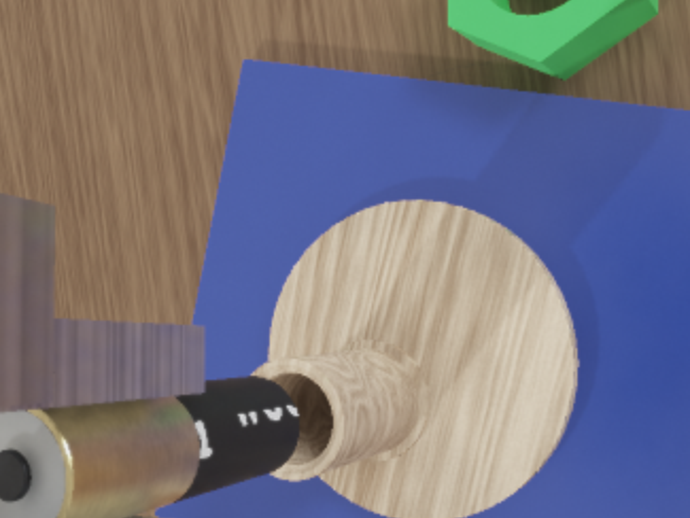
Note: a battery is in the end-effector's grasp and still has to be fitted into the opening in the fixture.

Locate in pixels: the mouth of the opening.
(287, 419)
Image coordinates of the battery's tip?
(255, 425)
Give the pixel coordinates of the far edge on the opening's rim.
(249, 428)
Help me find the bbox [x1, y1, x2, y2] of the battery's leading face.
[213, 376, 300, 474]
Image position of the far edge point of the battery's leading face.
(214, 434)
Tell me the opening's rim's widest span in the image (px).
94
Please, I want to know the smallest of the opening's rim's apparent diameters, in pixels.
80
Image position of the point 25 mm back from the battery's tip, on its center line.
(184, 439)
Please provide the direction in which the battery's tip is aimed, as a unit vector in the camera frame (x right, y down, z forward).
[0.50, 0.01, 0.87]
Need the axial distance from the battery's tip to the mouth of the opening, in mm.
20.3
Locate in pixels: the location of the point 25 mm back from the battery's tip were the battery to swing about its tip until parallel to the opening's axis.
(174, 443)
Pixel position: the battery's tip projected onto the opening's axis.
(233, 431)
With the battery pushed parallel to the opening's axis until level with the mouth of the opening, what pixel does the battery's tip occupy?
(308, 413)
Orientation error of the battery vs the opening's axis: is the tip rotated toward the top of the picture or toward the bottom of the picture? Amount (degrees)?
0.6° down
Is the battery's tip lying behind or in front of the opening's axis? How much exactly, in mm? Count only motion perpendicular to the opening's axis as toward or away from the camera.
5.1 mm in front
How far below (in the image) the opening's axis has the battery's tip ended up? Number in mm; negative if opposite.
-0.3
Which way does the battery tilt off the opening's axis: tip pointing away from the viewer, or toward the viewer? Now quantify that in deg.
4.7° away
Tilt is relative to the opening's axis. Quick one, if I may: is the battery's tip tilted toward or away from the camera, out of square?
Away
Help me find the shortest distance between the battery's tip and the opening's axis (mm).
5.1
